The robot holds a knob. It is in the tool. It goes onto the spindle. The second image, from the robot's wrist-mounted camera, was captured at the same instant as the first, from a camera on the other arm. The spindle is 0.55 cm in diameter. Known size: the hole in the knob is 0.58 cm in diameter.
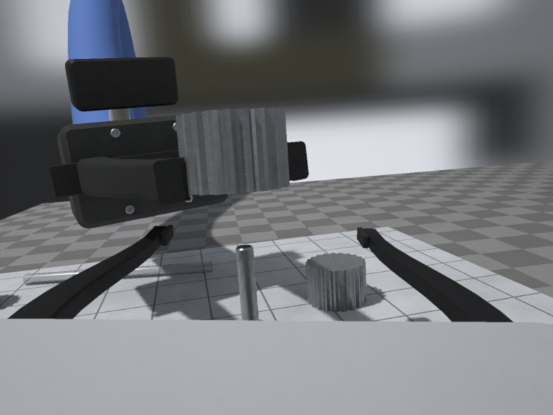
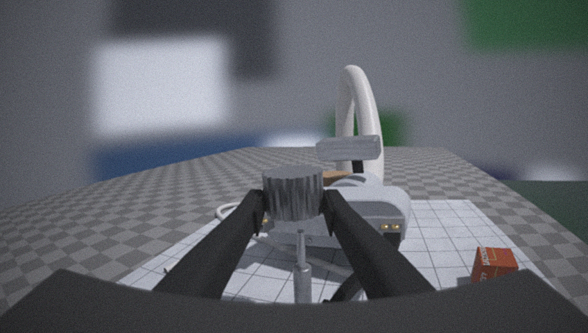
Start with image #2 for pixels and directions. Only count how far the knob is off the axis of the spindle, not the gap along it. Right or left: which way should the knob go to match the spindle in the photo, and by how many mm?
Right, 2.8 mm
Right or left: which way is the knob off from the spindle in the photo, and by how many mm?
Left, 2.8 mm
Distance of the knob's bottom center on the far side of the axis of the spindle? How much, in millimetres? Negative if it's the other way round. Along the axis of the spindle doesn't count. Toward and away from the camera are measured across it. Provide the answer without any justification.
-8.7
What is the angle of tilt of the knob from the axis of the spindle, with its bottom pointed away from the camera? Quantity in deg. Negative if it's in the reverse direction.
2
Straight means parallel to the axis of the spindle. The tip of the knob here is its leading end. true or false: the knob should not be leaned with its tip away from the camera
true
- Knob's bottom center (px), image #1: (236, 188)
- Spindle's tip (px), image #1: (244, 246)
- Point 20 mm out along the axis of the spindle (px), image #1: (239, 182)
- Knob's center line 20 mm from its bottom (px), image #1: (232, 126)
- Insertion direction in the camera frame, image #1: [0.07, 0.98, 0.18]
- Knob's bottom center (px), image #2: (294, 210)
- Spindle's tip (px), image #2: (300, 230)
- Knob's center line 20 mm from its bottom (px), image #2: (292, 177)
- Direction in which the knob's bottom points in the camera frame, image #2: [0.07, 0.98, 0.21]
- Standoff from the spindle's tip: 17.1 mm
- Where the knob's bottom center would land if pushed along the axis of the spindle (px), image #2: (296, 236)
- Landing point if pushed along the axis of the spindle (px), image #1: (241, 239)
